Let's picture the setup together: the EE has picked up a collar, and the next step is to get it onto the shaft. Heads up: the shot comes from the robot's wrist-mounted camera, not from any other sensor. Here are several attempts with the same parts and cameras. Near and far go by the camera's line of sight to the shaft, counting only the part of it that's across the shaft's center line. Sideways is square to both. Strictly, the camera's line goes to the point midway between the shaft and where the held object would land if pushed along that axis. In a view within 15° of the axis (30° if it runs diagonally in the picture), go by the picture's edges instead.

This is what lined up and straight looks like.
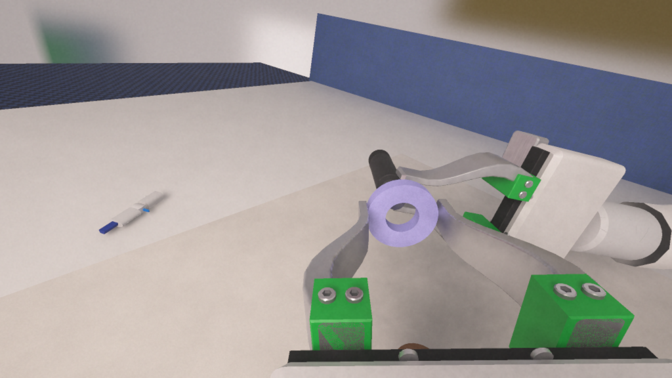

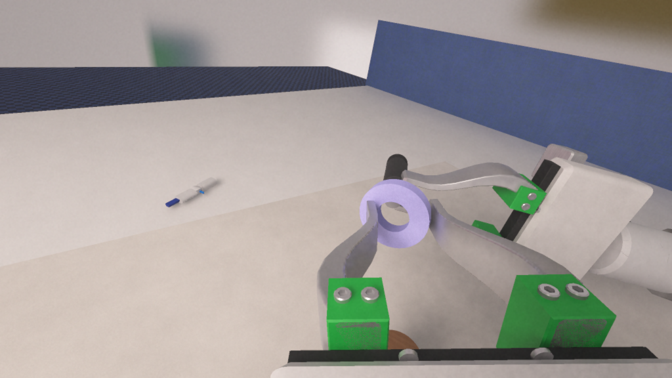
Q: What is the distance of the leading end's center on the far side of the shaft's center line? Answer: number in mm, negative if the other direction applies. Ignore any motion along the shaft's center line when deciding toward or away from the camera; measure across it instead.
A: -7.2

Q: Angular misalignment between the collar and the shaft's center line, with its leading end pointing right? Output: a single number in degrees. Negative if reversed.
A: 13

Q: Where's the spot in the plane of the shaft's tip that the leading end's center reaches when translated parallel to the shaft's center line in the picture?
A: [397, 191]

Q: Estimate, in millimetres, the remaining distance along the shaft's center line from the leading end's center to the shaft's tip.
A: 28.7 mm

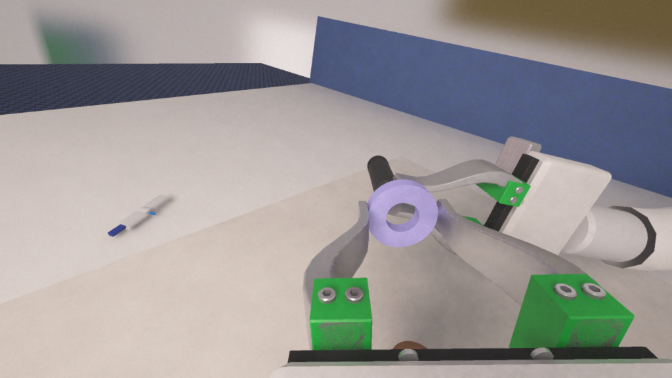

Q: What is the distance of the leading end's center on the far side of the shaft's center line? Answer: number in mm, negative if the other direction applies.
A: -7.2

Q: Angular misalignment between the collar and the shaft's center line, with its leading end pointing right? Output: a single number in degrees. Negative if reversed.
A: -3

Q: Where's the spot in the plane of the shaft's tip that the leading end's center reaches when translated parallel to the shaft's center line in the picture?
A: [393, 196]

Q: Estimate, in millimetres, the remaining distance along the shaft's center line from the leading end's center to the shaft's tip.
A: 19.0 mm

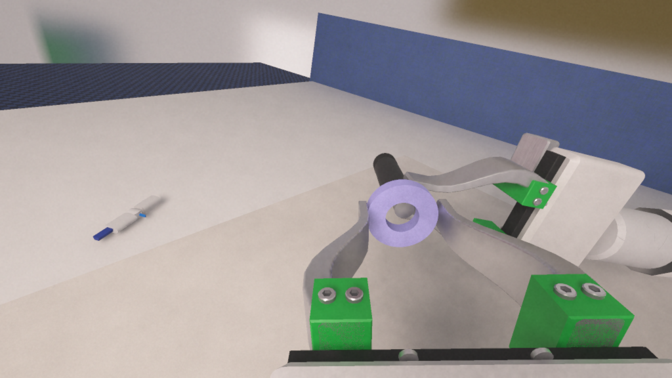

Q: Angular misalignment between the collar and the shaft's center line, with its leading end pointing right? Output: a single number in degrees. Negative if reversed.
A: 0

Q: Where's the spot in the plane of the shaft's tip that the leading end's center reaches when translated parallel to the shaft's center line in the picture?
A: [399, 209]

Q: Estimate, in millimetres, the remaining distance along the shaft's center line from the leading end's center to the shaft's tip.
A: 1.0 mm

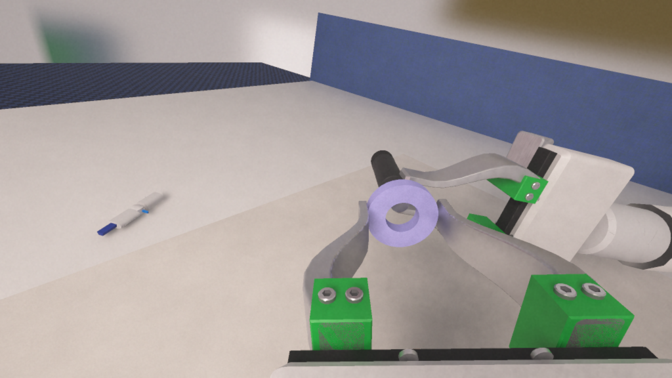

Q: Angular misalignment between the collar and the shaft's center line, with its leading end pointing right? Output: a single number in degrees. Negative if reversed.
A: 0

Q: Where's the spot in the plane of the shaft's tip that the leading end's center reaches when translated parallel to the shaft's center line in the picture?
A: [397, 204]

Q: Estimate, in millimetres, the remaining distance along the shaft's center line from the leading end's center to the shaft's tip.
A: 7.4 mm
